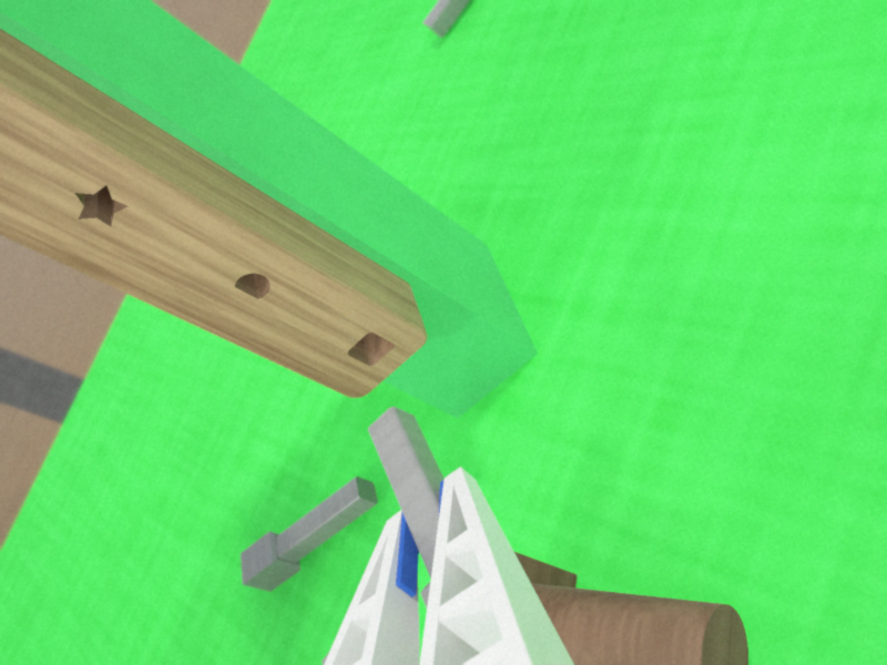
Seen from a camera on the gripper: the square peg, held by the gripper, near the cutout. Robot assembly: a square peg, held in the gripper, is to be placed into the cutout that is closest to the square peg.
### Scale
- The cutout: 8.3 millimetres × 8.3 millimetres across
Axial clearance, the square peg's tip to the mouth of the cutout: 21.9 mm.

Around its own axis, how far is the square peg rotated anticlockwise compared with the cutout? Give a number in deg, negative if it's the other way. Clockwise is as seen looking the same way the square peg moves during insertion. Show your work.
Across its tip, its midline runs from (378, 435) to (404, 411)
Matched to the cutout, that would run from (379, 435) to (404, 410)
So it's rolled about 2° clockwise
=> -2

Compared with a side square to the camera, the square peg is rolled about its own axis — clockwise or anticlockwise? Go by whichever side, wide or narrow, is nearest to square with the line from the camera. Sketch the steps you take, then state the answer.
Across its tip, its midline runs from (378, 435) to (404, 411)
Square to the camera, that would run from (374, 431) to (409, 415)
So it's rolled about 29° anticlockwise
=> anticlockwise

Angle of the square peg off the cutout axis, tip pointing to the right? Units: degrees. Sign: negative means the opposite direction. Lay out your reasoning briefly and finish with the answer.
Tip at (391, 423)
20 mm back along its center line: (425, 499)
If it were straight, that would be at (413, 502)
The difference has a component of 12.8 px to the right
At about 5.24 px/mm, that's 12.8 / 5.24 = 2.4 mm
Its rear end leans asin(2.4 / 20) = 7° that way, so its tip points to the left
=> -7

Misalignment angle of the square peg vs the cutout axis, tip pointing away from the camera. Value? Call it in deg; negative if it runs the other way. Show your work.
If it were straight, the square peg would be seen about 52° from end-on
It's seen about 53° from end-on
Its rear end leans 53 - 52 = 1° further from the camera, so its tip points nearer to the camera
=> -1

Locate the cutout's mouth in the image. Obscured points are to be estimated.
(371, 349)

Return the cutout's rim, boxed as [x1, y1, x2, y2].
[345, 330, 396, 367]

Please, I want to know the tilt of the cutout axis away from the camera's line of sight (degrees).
46

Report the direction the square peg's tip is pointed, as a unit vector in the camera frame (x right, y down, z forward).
[-0.37, -0.66, 0.65]

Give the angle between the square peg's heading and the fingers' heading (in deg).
28

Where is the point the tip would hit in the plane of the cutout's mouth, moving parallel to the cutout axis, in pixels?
(371, 349)
